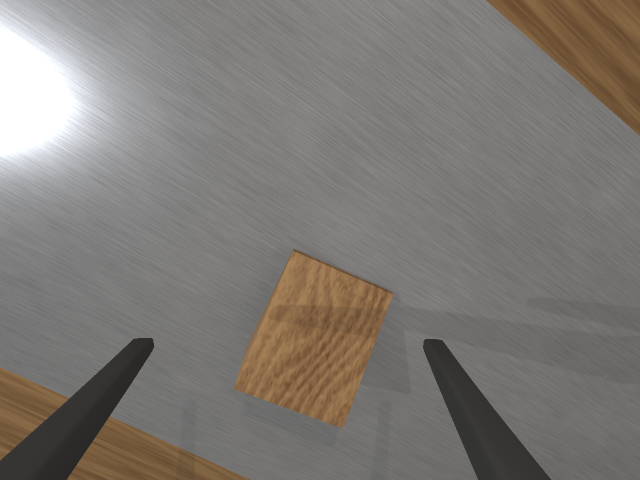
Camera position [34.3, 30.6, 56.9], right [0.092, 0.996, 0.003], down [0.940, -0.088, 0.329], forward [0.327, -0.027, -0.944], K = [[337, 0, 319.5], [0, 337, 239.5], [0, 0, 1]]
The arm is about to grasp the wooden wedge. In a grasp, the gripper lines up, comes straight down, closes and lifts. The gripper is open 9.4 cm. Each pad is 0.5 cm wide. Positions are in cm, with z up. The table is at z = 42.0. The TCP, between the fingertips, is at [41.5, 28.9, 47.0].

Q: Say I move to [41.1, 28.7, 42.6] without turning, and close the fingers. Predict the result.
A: It slips out of the fingers as they lift.
